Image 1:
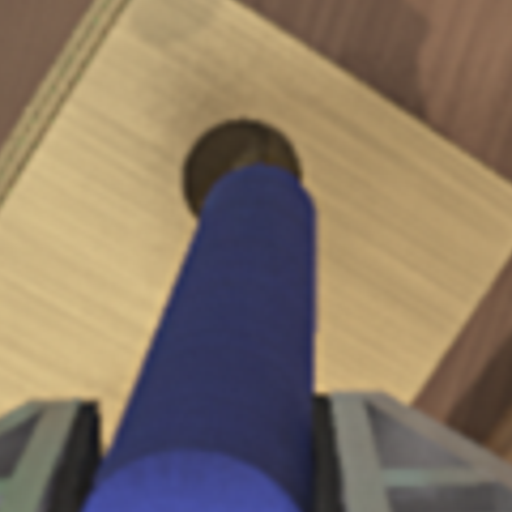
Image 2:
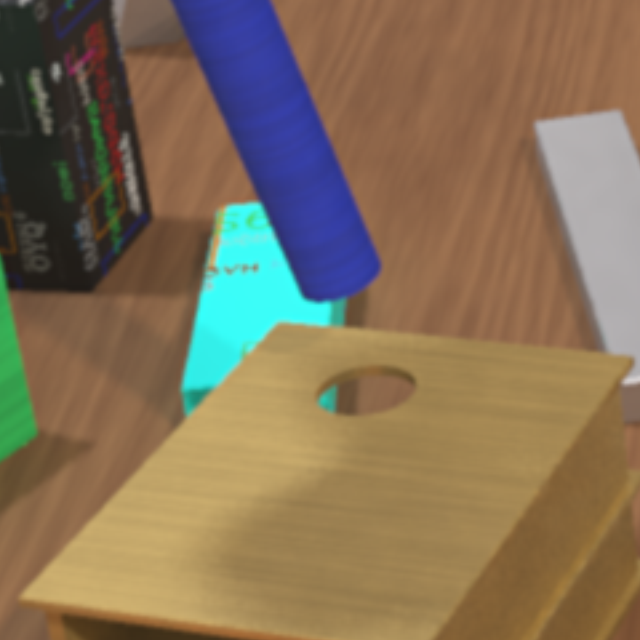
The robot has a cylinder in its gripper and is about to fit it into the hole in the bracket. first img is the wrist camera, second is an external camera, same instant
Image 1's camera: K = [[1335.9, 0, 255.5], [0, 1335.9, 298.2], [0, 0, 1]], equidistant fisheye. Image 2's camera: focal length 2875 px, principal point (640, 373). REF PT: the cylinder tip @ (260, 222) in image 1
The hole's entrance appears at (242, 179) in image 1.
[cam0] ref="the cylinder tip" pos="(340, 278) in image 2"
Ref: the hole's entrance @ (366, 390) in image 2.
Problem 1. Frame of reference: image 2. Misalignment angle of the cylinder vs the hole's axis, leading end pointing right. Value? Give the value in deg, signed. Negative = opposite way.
13.0
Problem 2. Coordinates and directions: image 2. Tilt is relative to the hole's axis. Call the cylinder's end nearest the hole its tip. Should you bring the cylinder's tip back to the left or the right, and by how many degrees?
The left, 13.0°
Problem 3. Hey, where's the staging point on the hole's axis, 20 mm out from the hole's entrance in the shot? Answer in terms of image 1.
(266, 208)
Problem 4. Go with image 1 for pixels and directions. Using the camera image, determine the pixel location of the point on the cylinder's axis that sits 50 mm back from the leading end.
(236, 341)
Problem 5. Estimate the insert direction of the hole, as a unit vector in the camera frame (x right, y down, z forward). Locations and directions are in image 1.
[-0.18, -0.29, 0.94]
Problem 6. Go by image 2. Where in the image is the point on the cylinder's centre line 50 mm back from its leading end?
(235, 34)
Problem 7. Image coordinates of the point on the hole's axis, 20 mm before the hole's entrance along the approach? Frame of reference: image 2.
(351, 293)
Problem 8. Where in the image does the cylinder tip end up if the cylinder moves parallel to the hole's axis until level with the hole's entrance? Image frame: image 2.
(358, 394)
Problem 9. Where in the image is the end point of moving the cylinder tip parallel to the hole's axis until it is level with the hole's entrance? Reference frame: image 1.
(231, 185)
